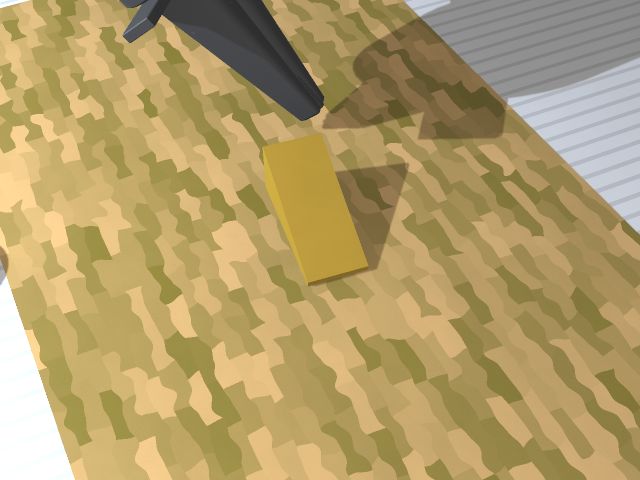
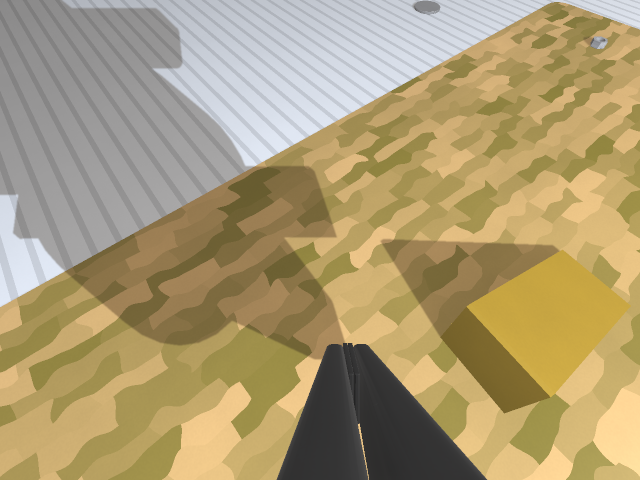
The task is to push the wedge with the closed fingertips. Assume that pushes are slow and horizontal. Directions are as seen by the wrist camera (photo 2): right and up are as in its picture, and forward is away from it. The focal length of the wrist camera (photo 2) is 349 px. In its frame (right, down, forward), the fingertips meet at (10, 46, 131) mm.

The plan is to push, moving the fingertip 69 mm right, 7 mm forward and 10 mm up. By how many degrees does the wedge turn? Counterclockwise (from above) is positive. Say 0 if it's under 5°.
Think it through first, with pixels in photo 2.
The push goes from (347, 363) to (522, 331).
In photo 2, it goes mostly right.
The center of mass is at (531, 326).
The push's line passes through the center of mass.
Pushing right, through the center of mass, slides it with almost no turn.
Answer: 0
